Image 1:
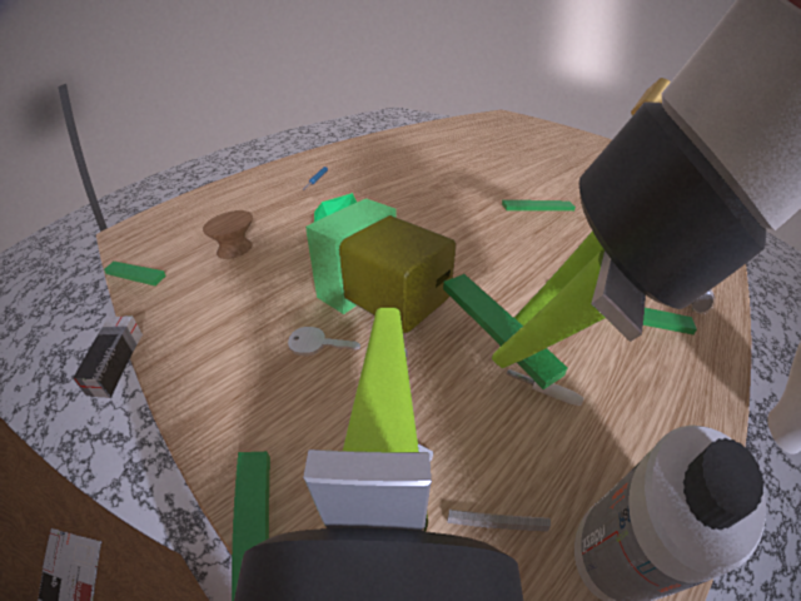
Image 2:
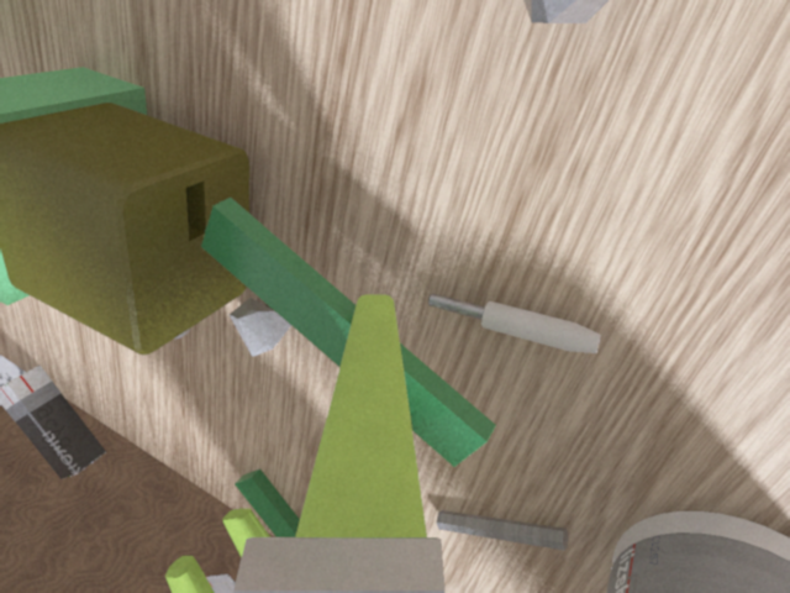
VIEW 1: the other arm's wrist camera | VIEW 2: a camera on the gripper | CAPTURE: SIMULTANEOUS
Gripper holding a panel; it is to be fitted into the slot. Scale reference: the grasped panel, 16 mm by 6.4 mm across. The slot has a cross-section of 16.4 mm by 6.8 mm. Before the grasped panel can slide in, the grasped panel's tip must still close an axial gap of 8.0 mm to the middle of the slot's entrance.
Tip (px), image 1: [453, 281]
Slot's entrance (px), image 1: [443, 278]
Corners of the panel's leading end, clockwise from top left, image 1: [443, 281], [464, 273], [463, 281], [443, 289]
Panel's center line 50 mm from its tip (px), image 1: [504, 328]
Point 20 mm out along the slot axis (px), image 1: [469, 290]
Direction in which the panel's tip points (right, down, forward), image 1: [-0.47, -0.55, 0.69]
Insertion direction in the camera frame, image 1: [-0.77, -0.41, 0.50]
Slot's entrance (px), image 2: [196, 211]
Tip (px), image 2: [215, 222]
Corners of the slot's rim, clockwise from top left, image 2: [185, 187], [204, 180], [206, 233], [189, 241]
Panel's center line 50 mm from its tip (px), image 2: [353, 341]
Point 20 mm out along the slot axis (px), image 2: [253, 234]
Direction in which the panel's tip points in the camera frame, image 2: [-0.76, -0.64, 0.09]
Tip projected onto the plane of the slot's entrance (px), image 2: [192, 212]
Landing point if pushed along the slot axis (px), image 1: [443, 276]

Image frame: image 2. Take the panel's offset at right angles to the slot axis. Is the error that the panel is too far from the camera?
No

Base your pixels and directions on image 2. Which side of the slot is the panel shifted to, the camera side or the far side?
The camera side, 1.2 mm.

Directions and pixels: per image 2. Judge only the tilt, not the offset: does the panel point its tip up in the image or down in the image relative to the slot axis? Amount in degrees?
Up, 18°

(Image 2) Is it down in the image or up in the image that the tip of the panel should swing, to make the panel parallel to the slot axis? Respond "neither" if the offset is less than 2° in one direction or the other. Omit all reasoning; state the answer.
Down

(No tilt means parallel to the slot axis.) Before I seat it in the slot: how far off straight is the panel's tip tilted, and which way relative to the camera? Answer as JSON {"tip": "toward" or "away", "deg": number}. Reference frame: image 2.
{"tip": "toward", "deg": 13}

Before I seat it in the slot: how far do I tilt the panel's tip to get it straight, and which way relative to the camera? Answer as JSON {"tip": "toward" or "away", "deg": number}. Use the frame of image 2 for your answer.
{"tip": "away", "deg": 13}

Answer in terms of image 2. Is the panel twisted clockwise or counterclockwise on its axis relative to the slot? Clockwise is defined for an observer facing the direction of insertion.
Counterclockwise

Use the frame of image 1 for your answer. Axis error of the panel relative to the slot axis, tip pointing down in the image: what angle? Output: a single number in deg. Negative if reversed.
-14

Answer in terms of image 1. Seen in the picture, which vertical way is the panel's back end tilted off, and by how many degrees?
Down, 14°

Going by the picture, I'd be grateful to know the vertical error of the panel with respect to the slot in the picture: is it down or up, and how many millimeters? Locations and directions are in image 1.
Up, 1.1 mm

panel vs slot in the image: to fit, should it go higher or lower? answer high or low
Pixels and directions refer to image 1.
low
